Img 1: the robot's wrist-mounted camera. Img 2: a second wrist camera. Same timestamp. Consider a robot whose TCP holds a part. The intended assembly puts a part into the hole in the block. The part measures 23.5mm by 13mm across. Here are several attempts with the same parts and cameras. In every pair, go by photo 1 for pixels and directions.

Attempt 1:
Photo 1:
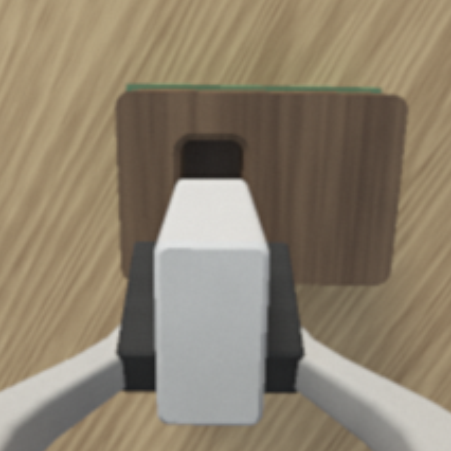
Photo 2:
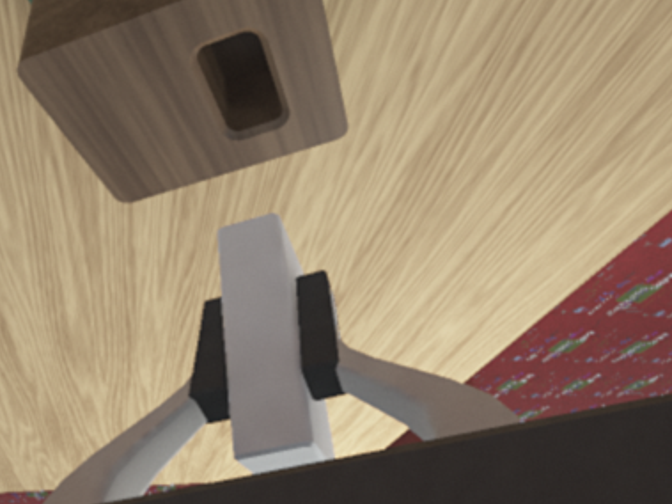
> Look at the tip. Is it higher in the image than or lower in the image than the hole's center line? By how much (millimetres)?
0.0 mm
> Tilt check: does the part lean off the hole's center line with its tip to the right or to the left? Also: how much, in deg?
0.0 deg
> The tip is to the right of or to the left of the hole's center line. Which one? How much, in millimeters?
0.0 mm
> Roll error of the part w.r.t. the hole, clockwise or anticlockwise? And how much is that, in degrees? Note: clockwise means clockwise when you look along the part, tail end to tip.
0.0 deg
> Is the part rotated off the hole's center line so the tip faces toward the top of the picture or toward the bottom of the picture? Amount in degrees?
0.0 deg
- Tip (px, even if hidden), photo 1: (211, 242)

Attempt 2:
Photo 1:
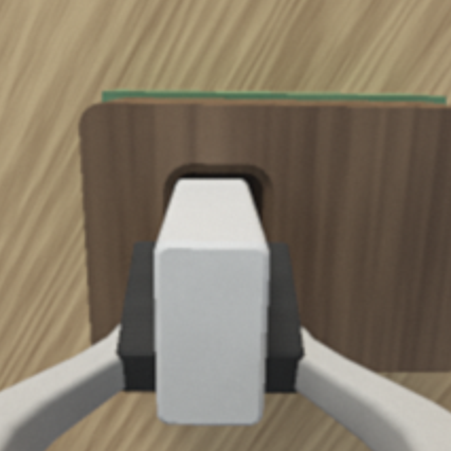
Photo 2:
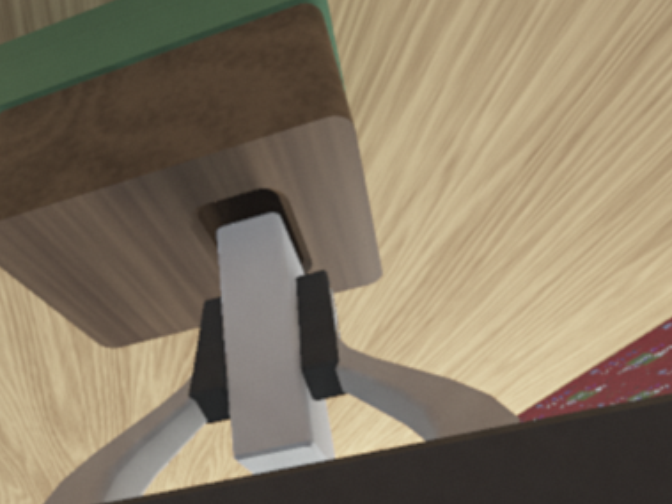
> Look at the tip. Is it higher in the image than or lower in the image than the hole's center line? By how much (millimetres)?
1.2 mm higher
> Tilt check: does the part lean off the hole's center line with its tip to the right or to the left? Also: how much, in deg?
0.0 deg
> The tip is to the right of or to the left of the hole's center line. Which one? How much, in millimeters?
1.3 mm left
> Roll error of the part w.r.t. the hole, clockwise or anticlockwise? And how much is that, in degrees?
0.0 deg
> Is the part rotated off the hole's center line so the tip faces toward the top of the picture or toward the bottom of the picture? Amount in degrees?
0.0 deg
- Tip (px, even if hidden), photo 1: (211, 242)
